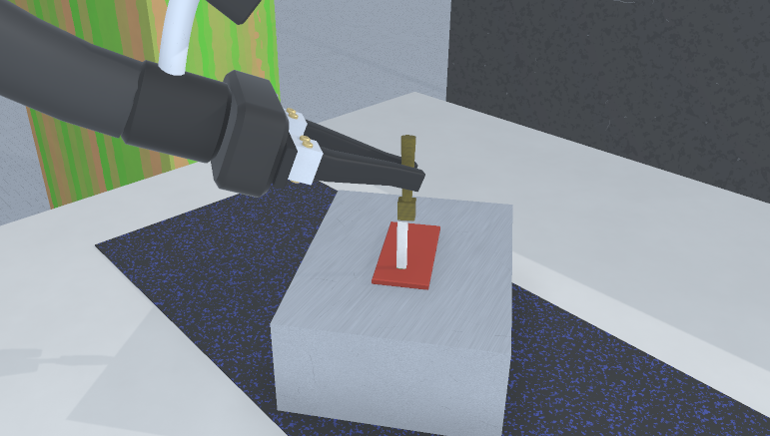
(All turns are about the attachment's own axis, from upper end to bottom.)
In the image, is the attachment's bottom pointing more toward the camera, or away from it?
away

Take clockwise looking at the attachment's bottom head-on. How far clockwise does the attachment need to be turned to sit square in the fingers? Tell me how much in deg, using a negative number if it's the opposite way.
24

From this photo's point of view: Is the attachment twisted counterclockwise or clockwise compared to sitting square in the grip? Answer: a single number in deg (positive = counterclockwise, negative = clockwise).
-24
